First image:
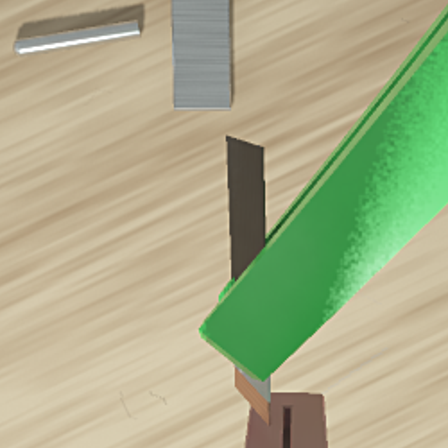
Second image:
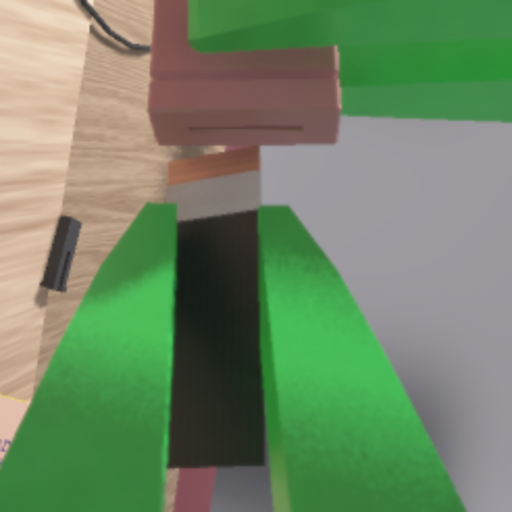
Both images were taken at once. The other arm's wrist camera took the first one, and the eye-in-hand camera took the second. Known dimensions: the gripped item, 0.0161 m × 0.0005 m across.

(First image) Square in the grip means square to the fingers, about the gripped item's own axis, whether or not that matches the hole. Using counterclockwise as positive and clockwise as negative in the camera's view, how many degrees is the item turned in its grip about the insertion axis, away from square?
+29°

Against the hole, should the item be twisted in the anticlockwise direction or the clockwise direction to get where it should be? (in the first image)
clockwise

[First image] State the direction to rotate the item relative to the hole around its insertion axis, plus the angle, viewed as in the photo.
clockwise, 24°

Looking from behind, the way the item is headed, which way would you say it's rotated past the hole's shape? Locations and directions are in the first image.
Counterclockwise.

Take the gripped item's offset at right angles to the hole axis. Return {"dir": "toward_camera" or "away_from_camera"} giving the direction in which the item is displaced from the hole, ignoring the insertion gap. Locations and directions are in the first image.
{"dir": "away_from_camera"}

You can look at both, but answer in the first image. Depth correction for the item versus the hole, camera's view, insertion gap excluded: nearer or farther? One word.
nearer

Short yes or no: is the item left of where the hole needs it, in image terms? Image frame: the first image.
Yes

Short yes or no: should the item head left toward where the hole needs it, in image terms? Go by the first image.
No

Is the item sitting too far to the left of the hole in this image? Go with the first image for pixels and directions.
Yes
